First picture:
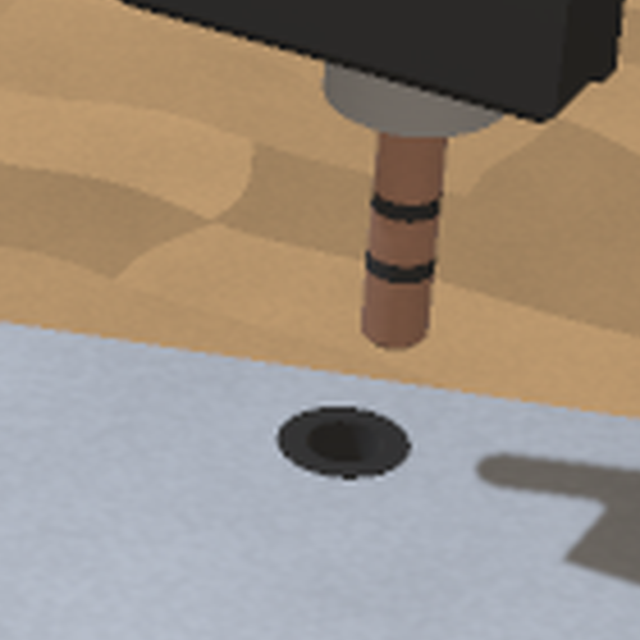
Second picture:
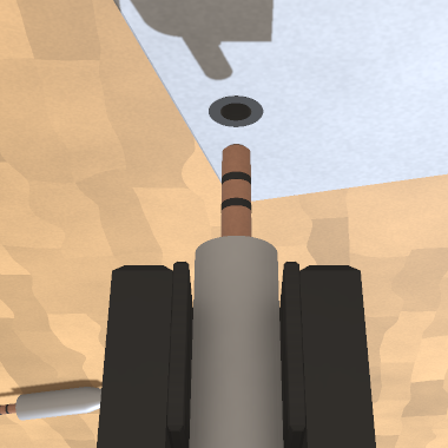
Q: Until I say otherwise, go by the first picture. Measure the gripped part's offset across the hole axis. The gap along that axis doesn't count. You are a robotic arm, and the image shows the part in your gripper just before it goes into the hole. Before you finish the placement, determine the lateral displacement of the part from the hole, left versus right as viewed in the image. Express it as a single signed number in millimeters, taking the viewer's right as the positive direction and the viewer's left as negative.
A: +2.1 mm
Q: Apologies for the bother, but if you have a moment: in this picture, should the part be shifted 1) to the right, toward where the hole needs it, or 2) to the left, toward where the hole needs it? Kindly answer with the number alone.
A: 2
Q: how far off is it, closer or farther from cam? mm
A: closer, 0.9 mm
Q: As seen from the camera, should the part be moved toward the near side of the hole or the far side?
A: far
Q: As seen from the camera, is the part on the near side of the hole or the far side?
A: near
